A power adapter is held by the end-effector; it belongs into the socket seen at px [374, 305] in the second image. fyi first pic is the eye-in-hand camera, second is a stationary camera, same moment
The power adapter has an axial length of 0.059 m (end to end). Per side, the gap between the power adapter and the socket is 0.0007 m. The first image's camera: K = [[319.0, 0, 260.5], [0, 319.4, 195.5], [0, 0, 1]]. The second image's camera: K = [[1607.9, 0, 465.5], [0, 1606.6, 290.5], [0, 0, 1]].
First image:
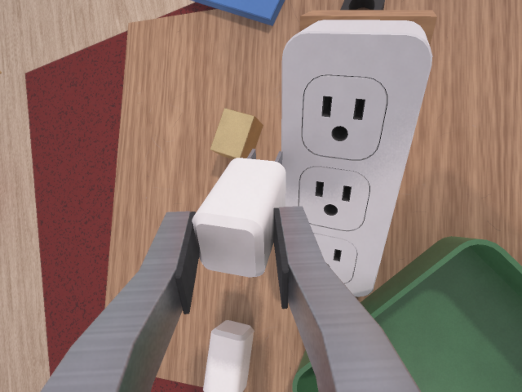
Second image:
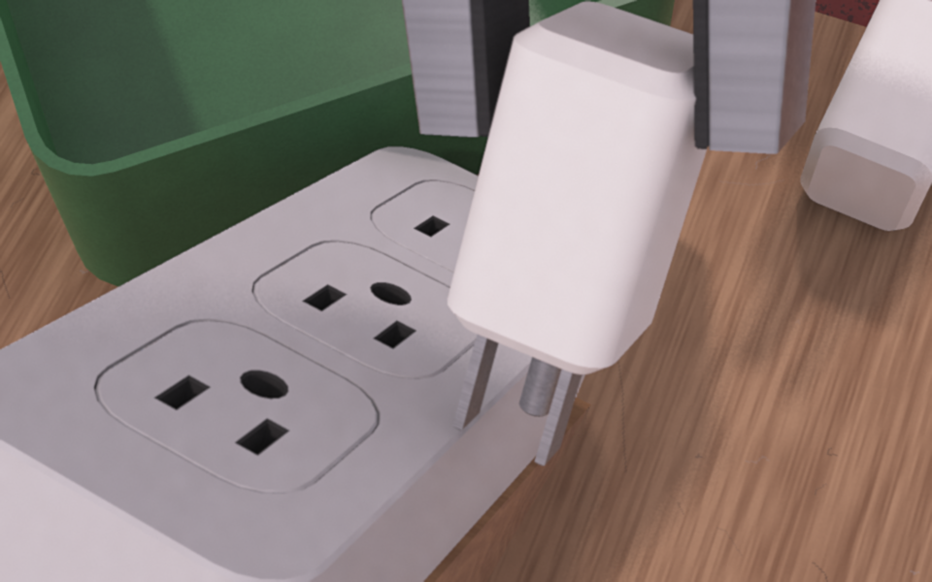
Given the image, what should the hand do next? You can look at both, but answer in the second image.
Tilt the power adapter's back end 5 degrees to the right, pivoting on its tip. Move the power adapter 26.5 mm to the left and 22.8 mm further from the camera. Then guide it straight in.

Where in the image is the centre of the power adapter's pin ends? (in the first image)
[267, 165]

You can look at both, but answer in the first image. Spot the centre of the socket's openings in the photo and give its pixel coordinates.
[331, 200]

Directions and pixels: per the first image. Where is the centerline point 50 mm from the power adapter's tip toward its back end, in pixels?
[235, 233]

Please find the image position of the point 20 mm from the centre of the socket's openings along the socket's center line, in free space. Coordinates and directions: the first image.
[324, 226]

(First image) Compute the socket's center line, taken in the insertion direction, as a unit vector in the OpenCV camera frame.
[0.34, -0.55, 0.77]

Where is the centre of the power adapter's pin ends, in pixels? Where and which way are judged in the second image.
[519, 425]

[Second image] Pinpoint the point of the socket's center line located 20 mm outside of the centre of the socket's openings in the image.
[412, 194]

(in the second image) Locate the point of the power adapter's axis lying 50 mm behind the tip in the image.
[612, 100]

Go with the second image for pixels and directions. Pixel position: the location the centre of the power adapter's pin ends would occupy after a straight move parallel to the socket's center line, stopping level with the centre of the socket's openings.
[514, 436]

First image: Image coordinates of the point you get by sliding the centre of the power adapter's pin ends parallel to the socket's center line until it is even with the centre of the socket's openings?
[269, 163]
